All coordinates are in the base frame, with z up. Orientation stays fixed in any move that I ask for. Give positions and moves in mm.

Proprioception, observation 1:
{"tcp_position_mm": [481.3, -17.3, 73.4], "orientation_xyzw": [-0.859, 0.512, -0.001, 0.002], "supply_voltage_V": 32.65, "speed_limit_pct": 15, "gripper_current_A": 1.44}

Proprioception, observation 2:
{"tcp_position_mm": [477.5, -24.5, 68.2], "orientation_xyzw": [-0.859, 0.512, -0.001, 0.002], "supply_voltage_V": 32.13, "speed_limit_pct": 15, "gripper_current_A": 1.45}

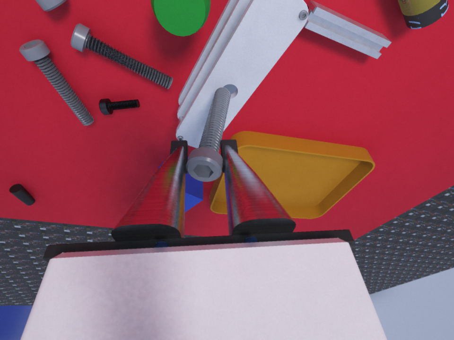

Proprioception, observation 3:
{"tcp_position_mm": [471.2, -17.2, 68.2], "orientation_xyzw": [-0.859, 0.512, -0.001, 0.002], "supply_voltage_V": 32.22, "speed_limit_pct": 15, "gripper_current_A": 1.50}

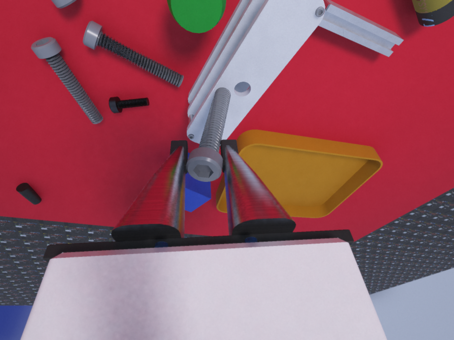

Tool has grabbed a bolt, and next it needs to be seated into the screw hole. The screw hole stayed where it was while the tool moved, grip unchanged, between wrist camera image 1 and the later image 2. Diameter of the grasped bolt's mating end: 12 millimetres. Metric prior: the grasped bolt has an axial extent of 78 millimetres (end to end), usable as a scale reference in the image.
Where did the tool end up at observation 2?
[477.5, -24.5, 68.2]
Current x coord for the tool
471.2 mm
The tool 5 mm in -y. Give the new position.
[471.2, -22.2, 68.2]
